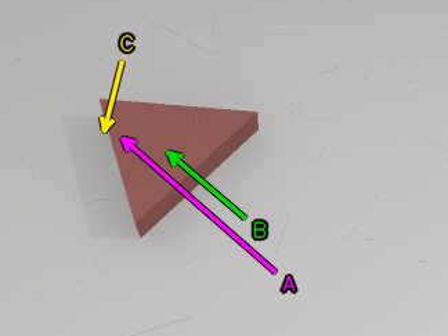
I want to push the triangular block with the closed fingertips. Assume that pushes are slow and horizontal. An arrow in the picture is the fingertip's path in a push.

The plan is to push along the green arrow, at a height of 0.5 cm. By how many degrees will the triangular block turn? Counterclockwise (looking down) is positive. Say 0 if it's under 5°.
0
